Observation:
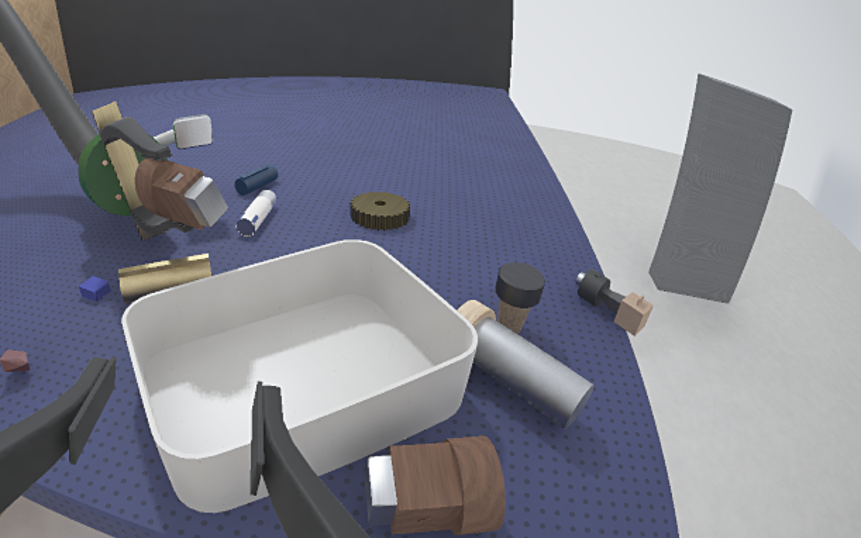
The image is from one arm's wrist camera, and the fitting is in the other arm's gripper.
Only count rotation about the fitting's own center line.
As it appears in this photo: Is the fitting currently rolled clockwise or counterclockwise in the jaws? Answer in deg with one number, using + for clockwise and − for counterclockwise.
-18
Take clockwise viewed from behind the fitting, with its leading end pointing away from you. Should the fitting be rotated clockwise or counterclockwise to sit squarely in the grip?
counterclockwise
